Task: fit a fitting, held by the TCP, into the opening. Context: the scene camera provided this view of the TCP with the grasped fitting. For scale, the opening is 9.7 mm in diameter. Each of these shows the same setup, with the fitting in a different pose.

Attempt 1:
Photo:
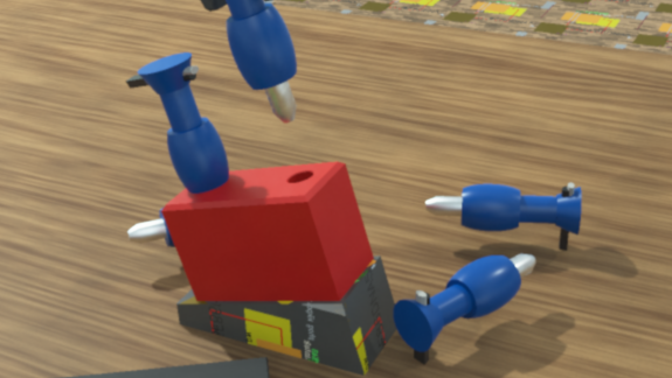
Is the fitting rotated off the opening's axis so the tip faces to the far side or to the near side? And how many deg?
1 deg to the far side
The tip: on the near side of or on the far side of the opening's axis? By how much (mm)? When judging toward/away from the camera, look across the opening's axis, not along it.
4.4 mm to the near side
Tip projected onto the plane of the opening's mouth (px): (307, 178)
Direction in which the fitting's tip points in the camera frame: [0.33, 0.85, 0.42]

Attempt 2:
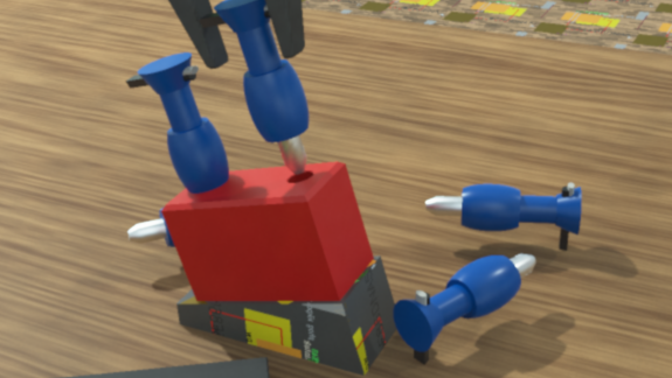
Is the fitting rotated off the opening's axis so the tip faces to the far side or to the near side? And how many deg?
0 deg
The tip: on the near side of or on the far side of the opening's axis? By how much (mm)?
0.2 mm to the far side
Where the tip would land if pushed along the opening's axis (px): (300, 176)
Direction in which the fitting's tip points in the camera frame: [0.29, 0.86, 0.42]

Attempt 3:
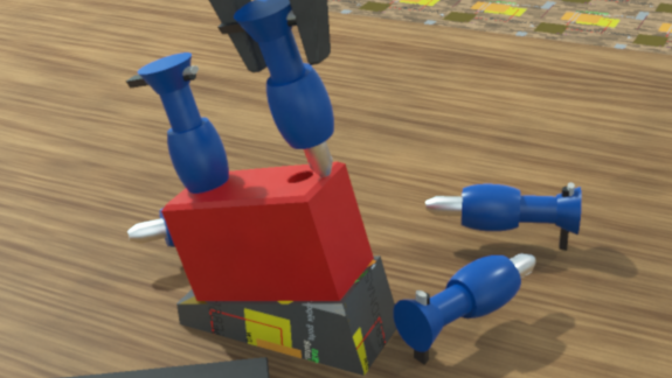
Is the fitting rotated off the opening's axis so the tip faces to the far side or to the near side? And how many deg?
7 deg to the far side
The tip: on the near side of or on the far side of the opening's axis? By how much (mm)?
6.4 mm to the near side
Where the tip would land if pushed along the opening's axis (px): (325, 175)
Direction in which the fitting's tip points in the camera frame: [0.31, 0.80, 0.52]

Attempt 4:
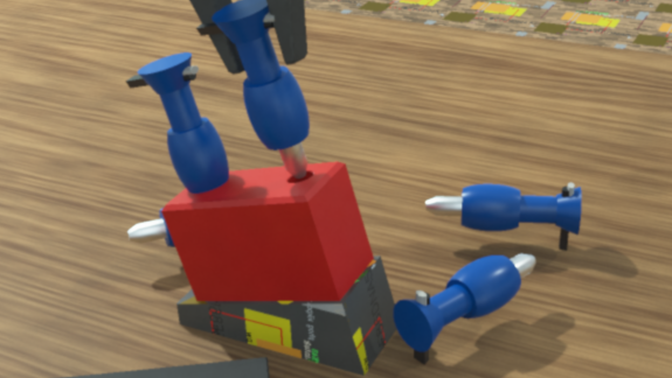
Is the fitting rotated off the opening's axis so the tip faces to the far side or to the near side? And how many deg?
6 deg to the far side
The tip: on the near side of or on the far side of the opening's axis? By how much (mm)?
0.1 mm to the far side
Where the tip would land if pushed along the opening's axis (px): (300, 176)
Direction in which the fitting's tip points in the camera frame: [0.30, 0.81, 0.50]

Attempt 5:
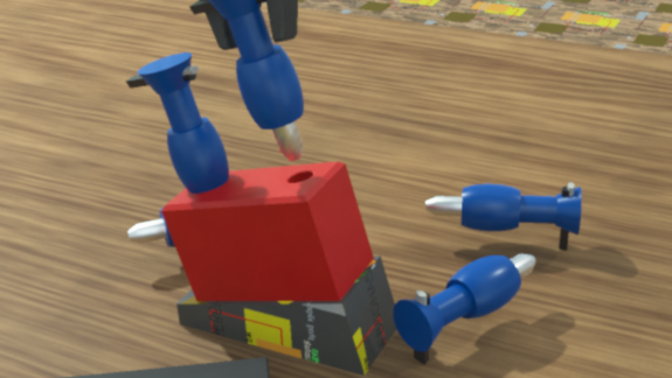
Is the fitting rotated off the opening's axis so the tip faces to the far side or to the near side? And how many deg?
2 deg to the far side
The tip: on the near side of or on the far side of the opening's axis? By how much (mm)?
1.5 mm to the near side
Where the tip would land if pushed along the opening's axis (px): (301, 177)
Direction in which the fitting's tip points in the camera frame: [0.31, 0.85, 0.44]

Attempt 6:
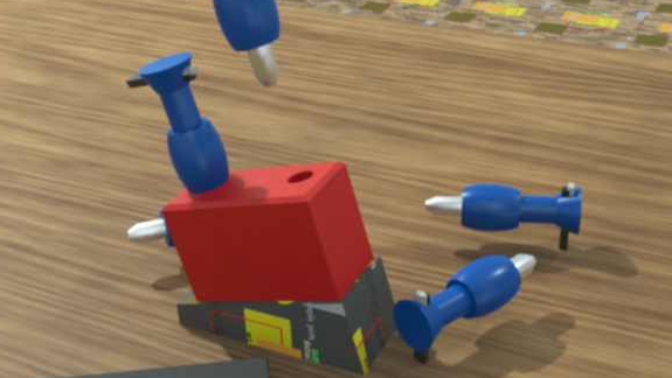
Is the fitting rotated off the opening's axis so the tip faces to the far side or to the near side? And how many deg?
0 deg
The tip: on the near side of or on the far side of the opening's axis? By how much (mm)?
0.0 mm
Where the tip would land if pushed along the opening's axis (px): (300, 176)
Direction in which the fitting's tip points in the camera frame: [0.29, 0.87, 0.41]

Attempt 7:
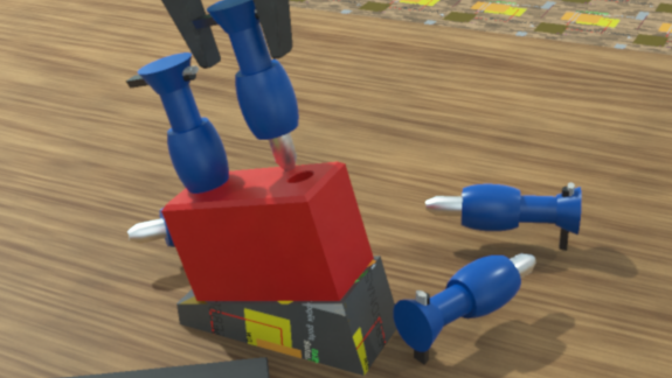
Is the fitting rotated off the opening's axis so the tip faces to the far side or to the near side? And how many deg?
0 deg
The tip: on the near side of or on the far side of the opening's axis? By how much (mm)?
11.3 mm to the far side
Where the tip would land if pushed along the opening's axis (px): (289, 169)
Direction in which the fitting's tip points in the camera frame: [0.29, 0.87, 0.41]

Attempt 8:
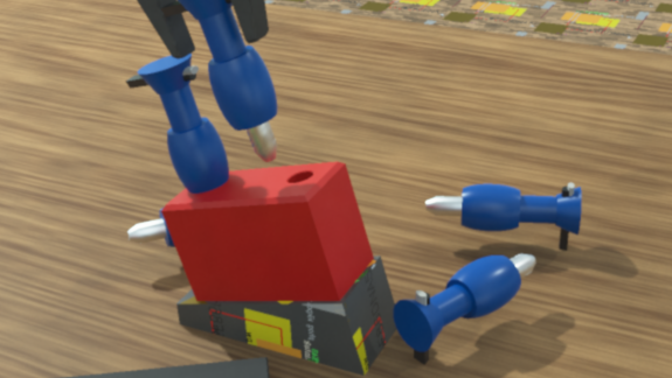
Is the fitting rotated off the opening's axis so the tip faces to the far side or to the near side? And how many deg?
0 deg
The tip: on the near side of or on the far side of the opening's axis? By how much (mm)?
1.6 mm to the near side
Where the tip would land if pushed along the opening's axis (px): (279, 185)
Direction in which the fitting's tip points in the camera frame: [0.33, 0.85, 0.41]
